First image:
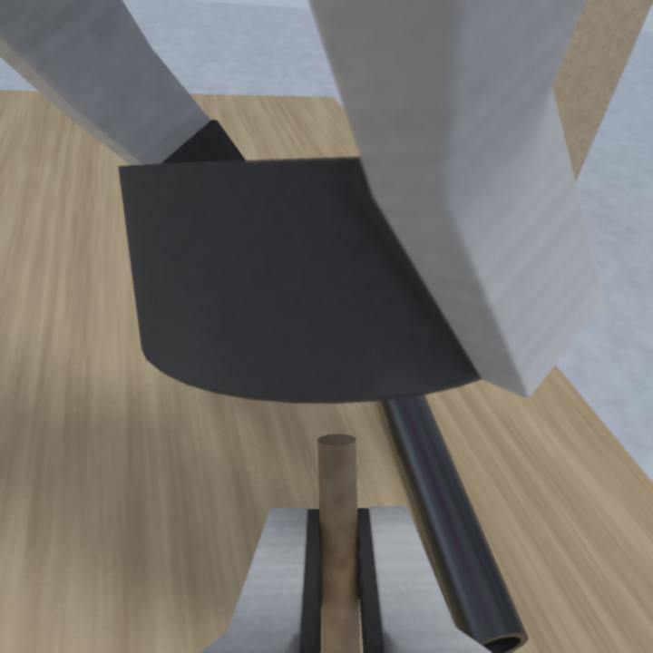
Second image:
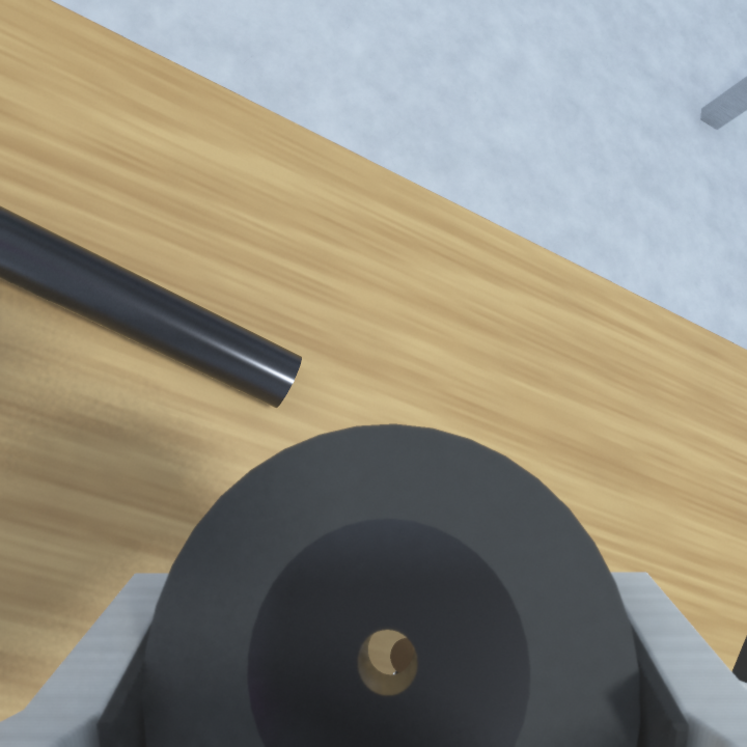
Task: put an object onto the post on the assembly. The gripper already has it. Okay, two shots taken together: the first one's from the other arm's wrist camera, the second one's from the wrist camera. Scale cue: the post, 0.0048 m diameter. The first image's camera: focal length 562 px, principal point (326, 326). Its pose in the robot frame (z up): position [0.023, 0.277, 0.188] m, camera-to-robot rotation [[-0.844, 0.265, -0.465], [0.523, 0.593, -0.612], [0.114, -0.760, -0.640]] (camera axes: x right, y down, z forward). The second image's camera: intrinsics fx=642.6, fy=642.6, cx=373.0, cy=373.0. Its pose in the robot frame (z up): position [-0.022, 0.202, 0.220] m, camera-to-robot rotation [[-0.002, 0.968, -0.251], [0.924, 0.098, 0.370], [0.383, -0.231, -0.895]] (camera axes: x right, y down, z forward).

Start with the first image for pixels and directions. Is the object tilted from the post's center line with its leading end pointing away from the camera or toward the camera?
away
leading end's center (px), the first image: (335, 331)
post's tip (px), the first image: (336, 439)
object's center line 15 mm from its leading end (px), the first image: (331, 205)
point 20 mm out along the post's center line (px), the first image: (332, 277)
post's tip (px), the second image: (407, 656)
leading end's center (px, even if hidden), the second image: (390, 649)
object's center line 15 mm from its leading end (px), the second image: (388, 658)
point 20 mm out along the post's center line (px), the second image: (382, 649)
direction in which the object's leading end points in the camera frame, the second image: [0.04, 0.35, 0.94]
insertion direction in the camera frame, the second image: [0.18, 0.43, 0.89]
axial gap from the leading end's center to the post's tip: 13.5 mm
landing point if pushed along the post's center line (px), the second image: (406, 654)
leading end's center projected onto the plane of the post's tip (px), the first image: (337, 438)
